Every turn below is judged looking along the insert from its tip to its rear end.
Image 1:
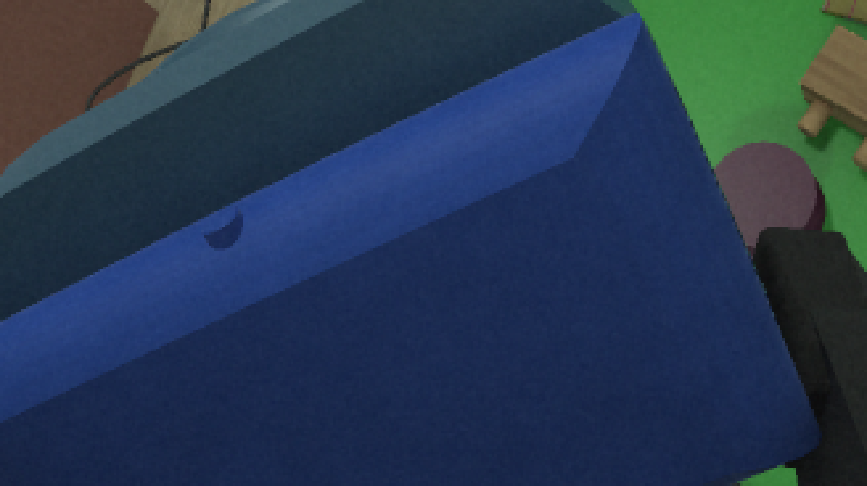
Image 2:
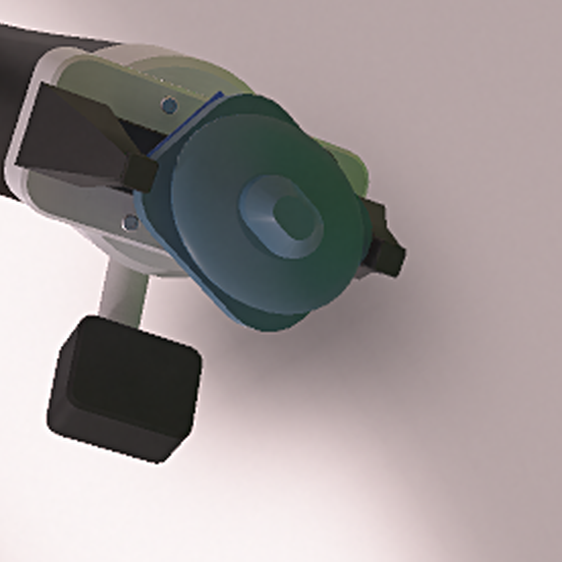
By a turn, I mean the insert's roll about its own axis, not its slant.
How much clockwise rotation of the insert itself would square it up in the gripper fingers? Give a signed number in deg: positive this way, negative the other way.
-30
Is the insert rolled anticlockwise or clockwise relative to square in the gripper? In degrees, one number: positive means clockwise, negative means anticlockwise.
30
